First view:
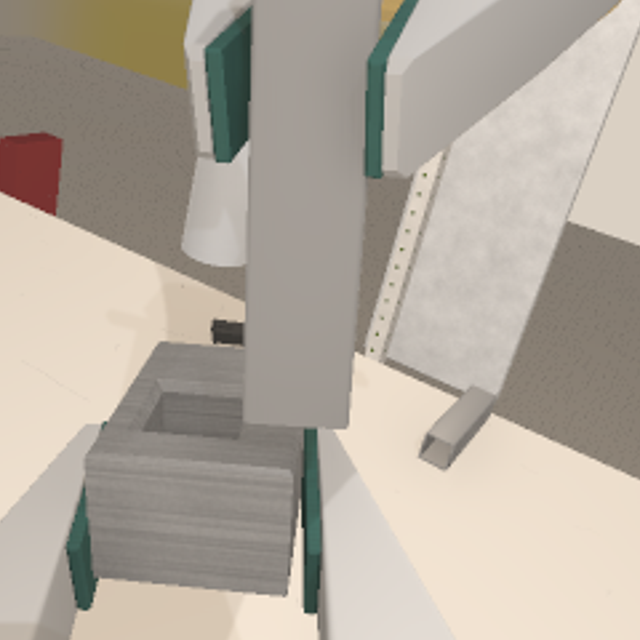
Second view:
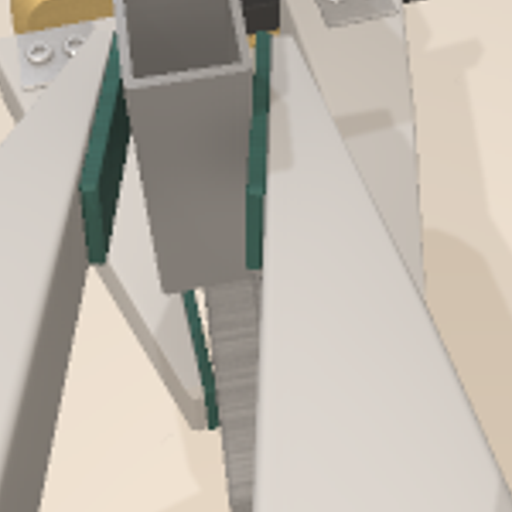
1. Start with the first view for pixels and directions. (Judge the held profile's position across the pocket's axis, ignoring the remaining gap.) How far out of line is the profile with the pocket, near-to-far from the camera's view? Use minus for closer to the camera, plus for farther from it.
-13.5 mm
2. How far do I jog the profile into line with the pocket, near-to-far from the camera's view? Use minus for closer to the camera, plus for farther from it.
+13.5 mm
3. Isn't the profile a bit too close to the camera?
Yes
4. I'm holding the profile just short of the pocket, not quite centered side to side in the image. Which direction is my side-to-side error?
Rightward.
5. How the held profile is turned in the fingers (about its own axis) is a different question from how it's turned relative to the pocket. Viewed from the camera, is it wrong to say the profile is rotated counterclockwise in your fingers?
No
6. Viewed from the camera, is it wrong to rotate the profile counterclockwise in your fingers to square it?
Yes
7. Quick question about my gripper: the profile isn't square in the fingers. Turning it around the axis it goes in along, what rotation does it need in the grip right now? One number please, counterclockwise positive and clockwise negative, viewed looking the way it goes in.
-12.5°
